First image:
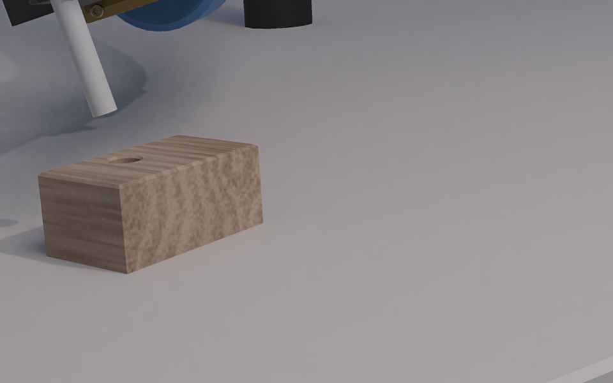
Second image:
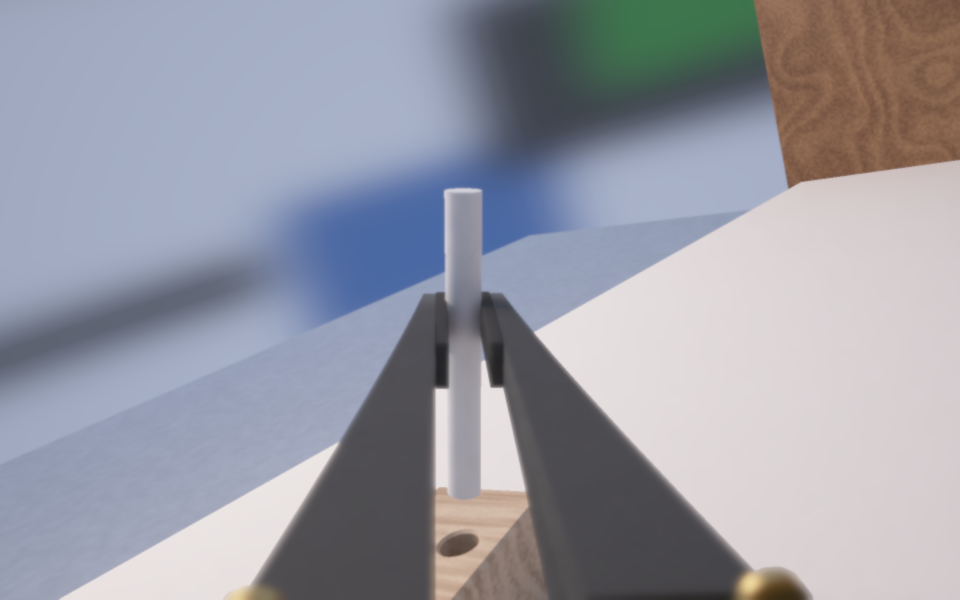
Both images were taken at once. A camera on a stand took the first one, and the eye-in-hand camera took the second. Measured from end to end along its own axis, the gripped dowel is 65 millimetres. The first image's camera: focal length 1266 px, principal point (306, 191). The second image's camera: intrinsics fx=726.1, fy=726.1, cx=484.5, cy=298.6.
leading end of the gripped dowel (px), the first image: (105, 113)
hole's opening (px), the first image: (124, 159)
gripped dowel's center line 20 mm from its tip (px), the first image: (81, 47)
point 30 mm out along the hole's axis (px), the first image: (114, 55)
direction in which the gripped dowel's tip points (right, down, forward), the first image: [0.32, 0.93, 0.17]
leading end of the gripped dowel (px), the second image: (464, 491)
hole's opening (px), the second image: (458, 542)
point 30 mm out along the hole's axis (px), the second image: (420, 423)
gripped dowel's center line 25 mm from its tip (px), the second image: (463, 384)
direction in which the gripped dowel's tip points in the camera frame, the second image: [0.00, 0.97, 0.25]
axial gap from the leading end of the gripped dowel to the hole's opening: 13.2 mm
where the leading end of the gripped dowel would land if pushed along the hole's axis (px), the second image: (480, 543)
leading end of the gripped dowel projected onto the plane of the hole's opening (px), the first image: (109, 157)
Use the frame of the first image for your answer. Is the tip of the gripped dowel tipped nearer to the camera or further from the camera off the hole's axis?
nearer
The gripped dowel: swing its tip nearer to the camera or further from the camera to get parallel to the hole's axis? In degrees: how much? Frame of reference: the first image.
6° further
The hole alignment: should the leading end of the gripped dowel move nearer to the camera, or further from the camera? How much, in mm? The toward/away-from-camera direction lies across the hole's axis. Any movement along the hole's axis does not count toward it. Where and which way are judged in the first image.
3.8 mm nearer
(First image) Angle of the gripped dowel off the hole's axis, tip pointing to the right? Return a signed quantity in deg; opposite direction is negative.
+15
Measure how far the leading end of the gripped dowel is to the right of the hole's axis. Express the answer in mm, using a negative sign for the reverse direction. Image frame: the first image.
-4.2
